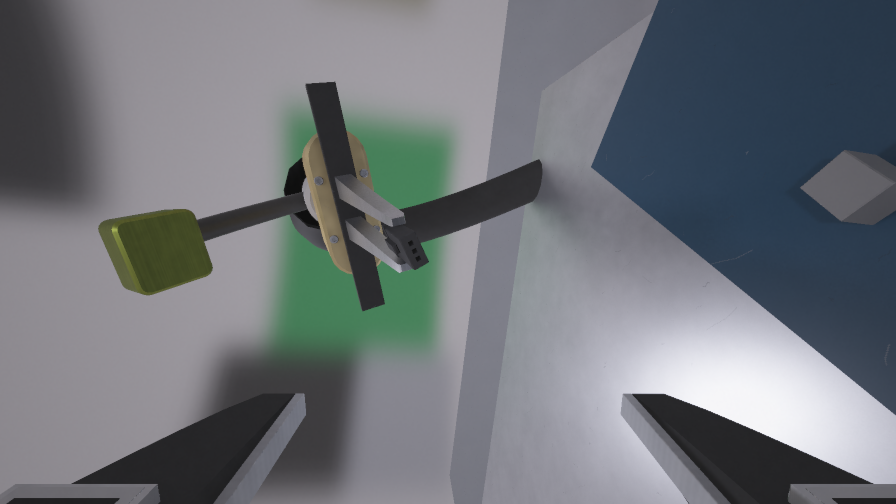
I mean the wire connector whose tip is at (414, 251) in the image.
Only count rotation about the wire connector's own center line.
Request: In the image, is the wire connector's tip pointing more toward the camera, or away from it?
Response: Toward

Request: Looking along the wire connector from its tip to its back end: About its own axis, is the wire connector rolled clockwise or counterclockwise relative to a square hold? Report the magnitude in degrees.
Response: Counterclockwise, 14.8 degrees

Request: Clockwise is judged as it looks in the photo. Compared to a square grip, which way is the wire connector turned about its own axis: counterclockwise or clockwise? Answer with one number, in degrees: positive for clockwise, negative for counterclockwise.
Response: -14.8

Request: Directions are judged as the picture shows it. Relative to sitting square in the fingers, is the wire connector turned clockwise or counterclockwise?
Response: Counterclockwise
